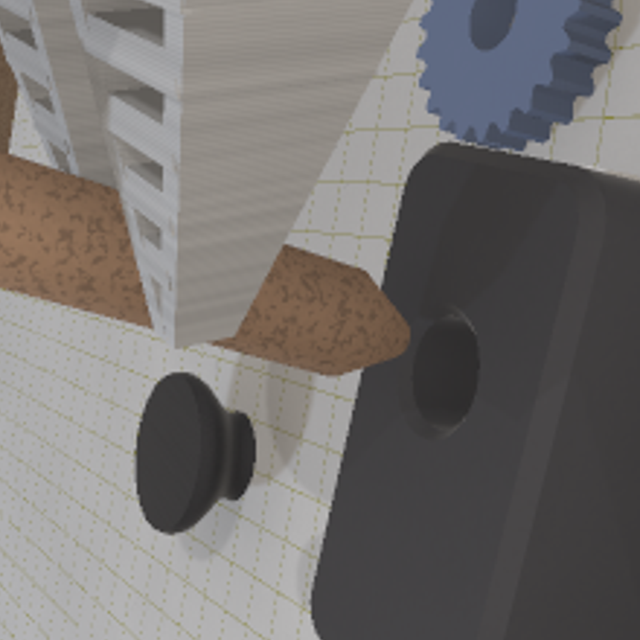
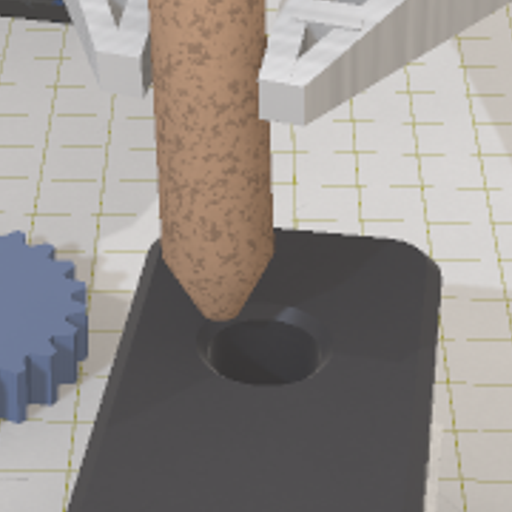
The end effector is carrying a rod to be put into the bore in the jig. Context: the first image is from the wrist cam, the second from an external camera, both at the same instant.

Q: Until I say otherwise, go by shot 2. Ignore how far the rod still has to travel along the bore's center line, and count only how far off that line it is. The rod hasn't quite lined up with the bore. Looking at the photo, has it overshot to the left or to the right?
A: It has overshot to the left.
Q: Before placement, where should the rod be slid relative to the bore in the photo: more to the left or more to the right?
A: It should be slid more to the right.
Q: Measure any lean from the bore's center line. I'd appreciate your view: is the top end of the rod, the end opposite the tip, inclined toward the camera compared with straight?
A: No
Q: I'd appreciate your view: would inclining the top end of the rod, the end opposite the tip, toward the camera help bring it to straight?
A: Yes
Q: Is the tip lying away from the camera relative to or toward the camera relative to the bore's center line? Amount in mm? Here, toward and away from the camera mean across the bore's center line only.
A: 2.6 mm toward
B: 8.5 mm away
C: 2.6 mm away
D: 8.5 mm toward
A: C
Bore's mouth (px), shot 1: [436, 371]
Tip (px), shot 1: [399, 338]
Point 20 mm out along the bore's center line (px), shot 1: [271, 352]
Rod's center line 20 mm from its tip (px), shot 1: [237, 290]
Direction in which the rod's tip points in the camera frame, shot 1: [0.84, 0.26, 0.48]
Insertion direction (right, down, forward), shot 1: [0.84, 0.13, 0.53]
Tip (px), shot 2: [220, 312]
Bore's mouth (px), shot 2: [264, 343]
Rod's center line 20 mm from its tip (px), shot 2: [213, 139]
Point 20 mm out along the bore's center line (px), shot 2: [269, 183]
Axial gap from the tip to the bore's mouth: 2.0 mm
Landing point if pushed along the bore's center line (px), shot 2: [220, 327]
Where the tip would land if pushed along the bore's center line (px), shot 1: [414, 340]
